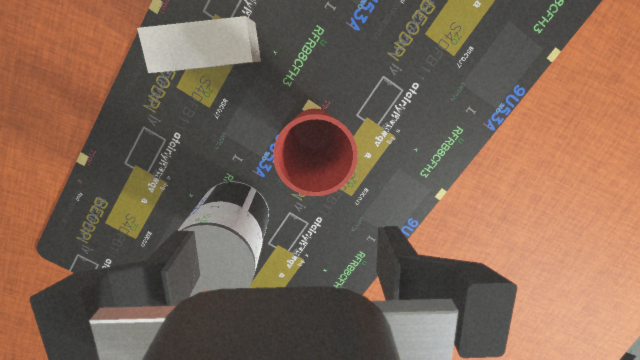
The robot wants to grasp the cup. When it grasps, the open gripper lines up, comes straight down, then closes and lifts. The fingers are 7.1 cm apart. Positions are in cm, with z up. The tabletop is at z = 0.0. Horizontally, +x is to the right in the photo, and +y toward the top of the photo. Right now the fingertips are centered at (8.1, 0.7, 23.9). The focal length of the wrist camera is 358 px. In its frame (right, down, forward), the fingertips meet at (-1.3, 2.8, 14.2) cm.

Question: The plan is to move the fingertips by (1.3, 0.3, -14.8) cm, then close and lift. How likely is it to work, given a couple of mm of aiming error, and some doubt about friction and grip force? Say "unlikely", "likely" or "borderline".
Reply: likely
